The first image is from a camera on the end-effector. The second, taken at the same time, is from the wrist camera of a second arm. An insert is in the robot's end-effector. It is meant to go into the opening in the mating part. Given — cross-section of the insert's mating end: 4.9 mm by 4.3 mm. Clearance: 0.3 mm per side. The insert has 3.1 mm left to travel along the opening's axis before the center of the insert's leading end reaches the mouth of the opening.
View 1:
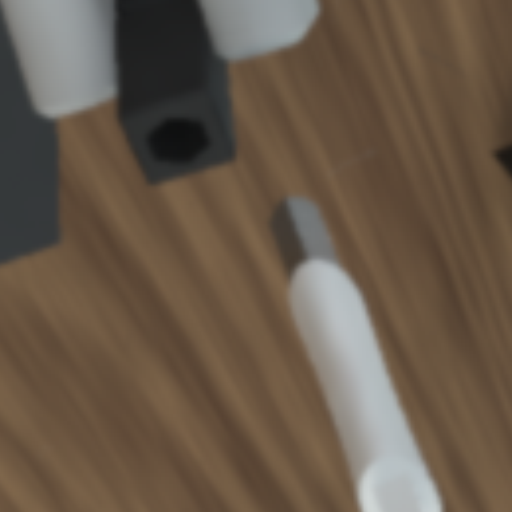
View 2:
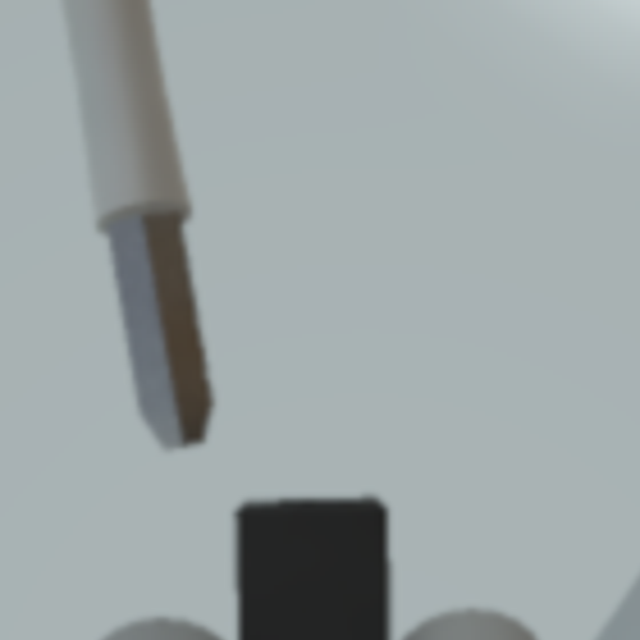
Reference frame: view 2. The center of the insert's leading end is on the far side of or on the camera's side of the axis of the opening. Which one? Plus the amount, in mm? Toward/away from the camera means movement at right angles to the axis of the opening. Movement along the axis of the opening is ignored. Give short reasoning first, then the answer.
View 2: tip at [184, 446], opening at [311, 500]
View 1: tip at [290, 206], opening at [178, 140]
Let g be the gap along the axis, d the offset away from view 2's camera, and s the offset to the right in view 2
s ≈ -7.0 mm
In view 2 it looks 3.3 mm out along the axis: 1.0 g + 0.03 d = 3.3
In view 1 it looks 6.6 mm out along the axis: 0.65 g + 0.73 d + 0.22 s = 6.6
Solving: g = 3.0 mm, d = 8.4 mm
Answer: 8.4 mm to the far side

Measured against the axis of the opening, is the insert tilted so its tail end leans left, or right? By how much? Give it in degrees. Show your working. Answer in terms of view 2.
Tip at [184, 446]
20 mm back along its center line: [125, 111]
If it were straight, that would be at [175, 103]
The difference has a component of 50.6 px left
At about 17.24 px/mm, that's 50.6 / 17.24 = 2.9 mm
Its tail end leans asin(2.9 / 20) = 8° that way, so its tip points right
Answer: 8 deg left
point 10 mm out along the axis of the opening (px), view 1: [183, 219]
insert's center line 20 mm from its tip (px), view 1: [350, 368]
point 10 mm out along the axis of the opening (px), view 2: [306, 316]
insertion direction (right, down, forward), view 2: [0.03, 0.99, 0.15]
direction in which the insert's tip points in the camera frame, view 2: [0.17, 0.98, 0.11]
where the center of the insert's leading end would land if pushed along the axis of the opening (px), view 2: [185, 500]
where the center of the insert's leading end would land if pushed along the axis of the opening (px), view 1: [287, 182]

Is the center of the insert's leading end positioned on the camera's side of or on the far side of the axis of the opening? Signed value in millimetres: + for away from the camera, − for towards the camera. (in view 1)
+6.4

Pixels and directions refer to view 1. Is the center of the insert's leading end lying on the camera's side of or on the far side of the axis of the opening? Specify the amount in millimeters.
6.4 mm to the far side

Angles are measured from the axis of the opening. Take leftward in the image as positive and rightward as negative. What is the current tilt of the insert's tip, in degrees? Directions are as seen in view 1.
9°
